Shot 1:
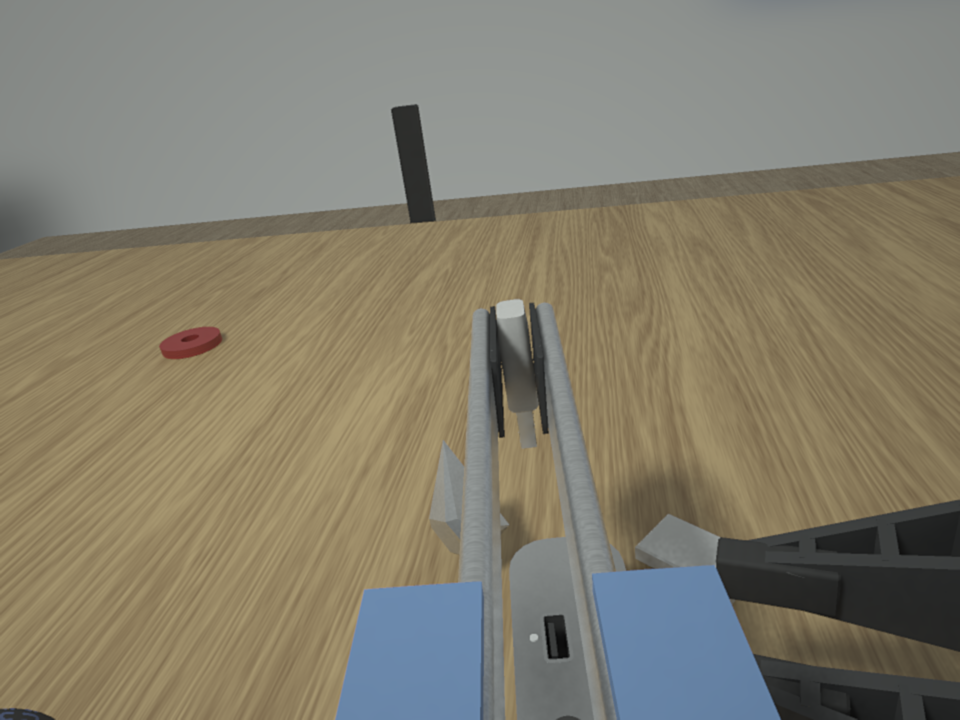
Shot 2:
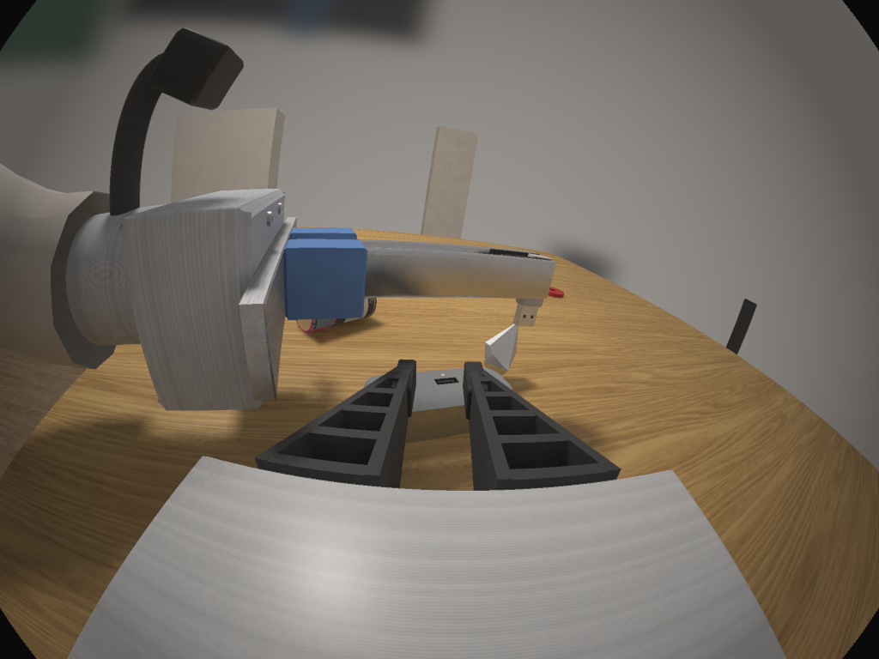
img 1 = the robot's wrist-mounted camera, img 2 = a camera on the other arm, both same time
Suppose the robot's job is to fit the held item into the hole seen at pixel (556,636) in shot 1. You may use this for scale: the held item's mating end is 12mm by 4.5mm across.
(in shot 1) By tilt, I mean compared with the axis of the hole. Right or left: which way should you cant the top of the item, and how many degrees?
Right, 1.8 degrees

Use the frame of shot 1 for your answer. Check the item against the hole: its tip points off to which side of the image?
Right

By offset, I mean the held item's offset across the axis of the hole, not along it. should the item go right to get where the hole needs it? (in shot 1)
yes

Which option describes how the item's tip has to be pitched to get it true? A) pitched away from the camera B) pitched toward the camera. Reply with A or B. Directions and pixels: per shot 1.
A

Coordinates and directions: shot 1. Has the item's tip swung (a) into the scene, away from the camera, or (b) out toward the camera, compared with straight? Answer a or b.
b

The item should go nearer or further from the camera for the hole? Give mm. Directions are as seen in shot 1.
Nearer, 41.5 mm.

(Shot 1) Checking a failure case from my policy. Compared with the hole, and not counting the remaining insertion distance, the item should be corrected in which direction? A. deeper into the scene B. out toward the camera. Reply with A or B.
B
